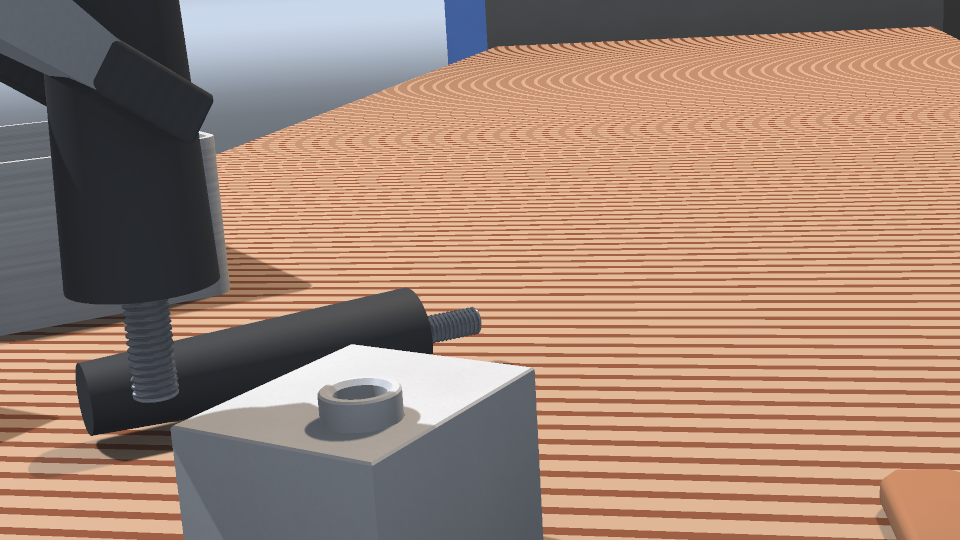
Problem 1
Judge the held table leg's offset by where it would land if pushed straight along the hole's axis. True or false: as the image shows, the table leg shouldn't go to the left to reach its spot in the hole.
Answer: True
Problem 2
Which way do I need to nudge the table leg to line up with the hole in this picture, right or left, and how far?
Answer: Right, 33.8 mm
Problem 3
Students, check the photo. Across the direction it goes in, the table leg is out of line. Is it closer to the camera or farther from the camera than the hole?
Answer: Farther
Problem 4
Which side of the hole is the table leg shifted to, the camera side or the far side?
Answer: The far side, 8.8 mm.
